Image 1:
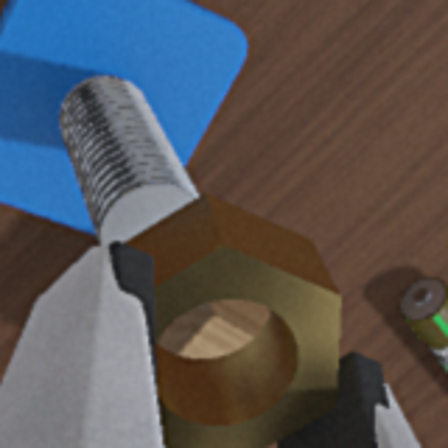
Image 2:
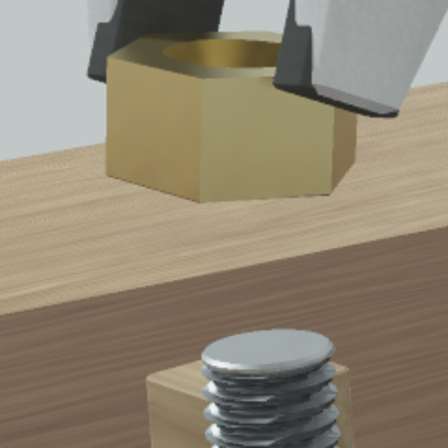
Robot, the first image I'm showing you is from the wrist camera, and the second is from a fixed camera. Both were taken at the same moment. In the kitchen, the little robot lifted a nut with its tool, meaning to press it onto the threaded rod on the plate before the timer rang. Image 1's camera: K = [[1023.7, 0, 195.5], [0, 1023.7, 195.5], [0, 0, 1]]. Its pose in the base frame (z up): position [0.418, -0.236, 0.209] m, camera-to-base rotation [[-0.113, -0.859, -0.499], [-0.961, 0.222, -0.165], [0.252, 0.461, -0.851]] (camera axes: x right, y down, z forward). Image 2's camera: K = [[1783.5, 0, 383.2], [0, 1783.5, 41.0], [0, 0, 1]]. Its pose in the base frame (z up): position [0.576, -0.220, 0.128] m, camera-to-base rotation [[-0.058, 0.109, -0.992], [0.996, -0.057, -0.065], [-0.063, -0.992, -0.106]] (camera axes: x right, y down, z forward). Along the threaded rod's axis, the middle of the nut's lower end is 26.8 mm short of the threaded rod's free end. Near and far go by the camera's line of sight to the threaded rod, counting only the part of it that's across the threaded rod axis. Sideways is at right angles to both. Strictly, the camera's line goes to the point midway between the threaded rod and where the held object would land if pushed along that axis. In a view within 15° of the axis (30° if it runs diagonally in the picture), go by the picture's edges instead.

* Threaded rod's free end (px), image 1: [154, 233]
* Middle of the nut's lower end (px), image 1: [207, 301]
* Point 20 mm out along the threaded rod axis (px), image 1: [182, 295]
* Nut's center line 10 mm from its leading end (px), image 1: [217, 336]
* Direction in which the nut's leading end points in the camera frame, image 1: [-0.14, -0.42, 0.90]
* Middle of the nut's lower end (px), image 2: [233, 169]
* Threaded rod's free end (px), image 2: [266, 346]
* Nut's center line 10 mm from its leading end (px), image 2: [235, 101]
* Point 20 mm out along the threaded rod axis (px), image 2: [257, 211]
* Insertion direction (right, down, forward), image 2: [0.06, 0.99, 0.11]
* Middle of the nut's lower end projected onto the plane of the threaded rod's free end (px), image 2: [246, 352]
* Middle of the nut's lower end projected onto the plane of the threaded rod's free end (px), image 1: [167, 217]
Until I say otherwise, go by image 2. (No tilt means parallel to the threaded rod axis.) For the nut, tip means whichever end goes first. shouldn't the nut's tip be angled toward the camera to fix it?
yes
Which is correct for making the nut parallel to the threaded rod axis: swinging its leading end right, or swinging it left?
Right
